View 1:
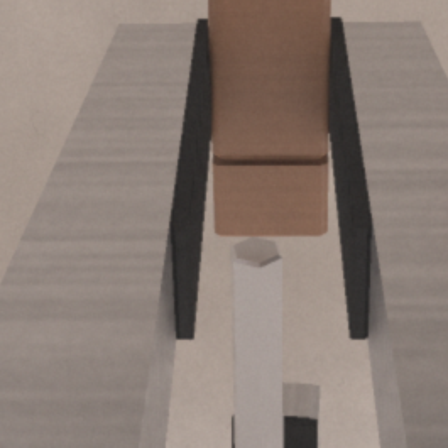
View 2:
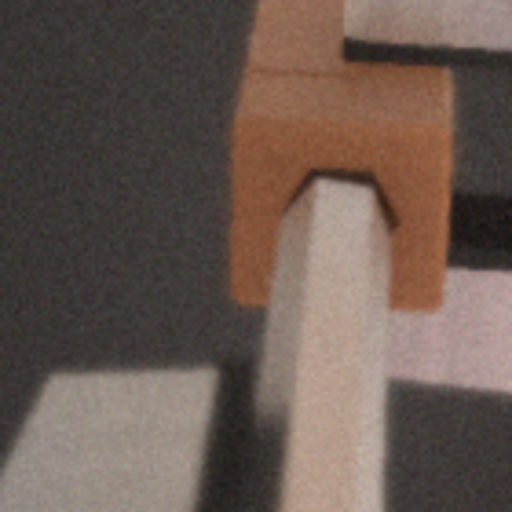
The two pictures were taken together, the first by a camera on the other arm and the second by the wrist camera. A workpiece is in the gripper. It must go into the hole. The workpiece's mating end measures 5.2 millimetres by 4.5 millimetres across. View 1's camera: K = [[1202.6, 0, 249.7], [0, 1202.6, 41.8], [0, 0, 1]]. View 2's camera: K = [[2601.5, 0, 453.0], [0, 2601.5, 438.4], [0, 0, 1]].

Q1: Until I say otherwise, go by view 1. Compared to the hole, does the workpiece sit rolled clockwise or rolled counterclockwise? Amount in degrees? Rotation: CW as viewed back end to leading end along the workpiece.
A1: clockwise, 9°
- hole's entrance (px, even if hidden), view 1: (270, 207)
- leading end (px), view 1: (255, 249)
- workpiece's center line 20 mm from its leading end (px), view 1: (258, 422)
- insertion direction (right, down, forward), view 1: [-0.01, -0.92, -0.39]
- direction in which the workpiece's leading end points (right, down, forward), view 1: [-0.01, -0.92, -0.39]
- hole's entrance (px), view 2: (339, 219)
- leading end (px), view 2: (336, 225)
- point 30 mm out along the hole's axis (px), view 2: (317, 492)
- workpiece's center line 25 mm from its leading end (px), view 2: (316, 454)
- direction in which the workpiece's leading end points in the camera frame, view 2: [-0.01, -0.43, 0.90]
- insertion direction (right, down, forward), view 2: [-0.01, -0.43, 0.90]
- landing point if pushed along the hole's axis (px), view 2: (338, 192)
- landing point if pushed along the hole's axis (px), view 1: (255, 206)
